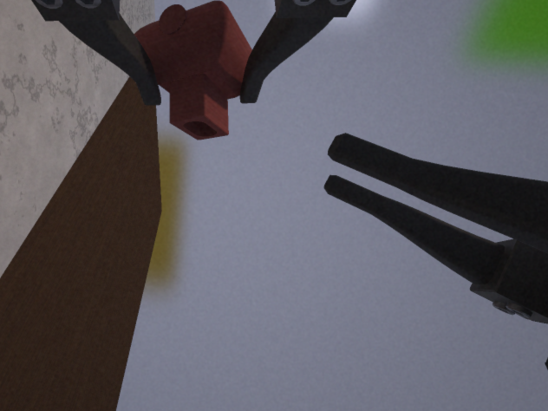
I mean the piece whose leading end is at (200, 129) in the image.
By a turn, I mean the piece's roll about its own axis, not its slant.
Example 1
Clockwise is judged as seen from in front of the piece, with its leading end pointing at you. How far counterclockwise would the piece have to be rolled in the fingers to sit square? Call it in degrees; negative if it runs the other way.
-26
